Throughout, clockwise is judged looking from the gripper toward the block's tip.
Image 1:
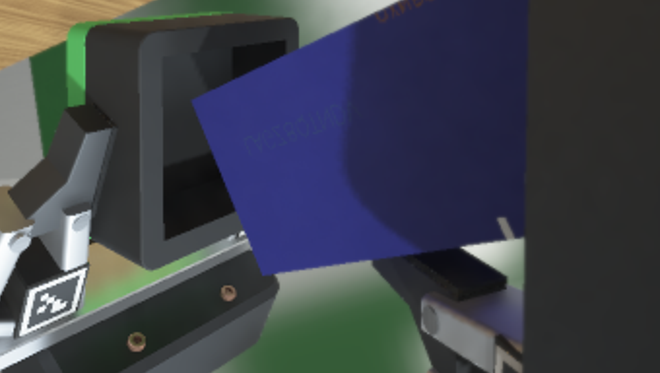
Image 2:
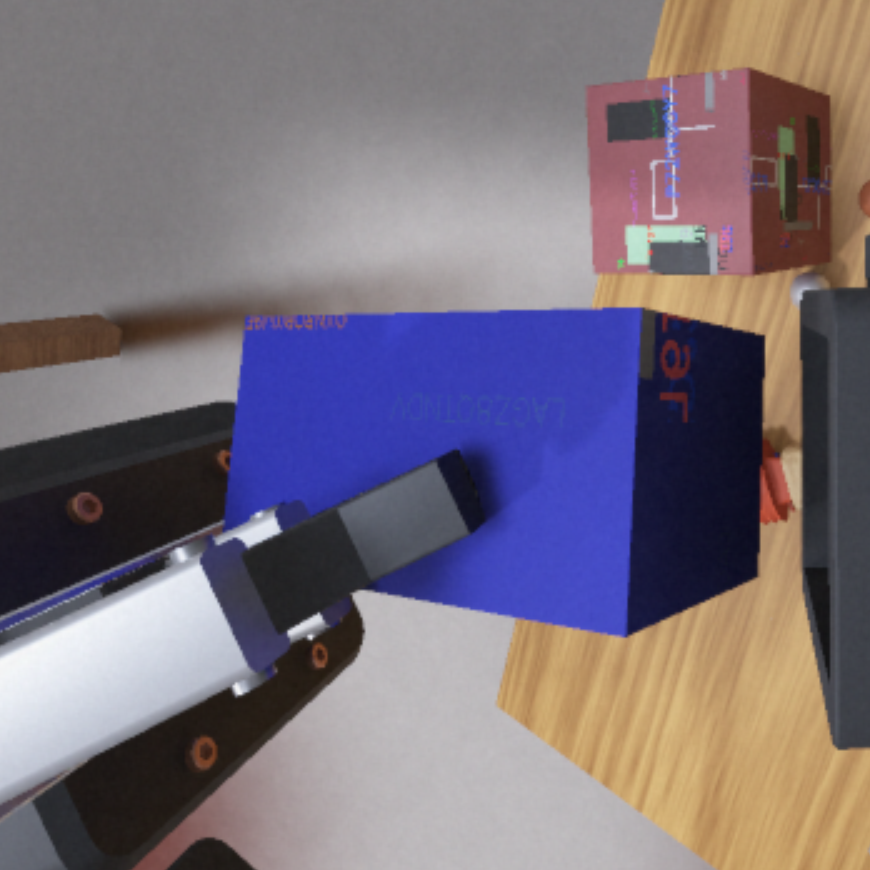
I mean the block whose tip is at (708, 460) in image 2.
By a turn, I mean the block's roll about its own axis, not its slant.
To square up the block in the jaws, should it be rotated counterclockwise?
no
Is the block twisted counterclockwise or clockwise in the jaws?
counterclockwise
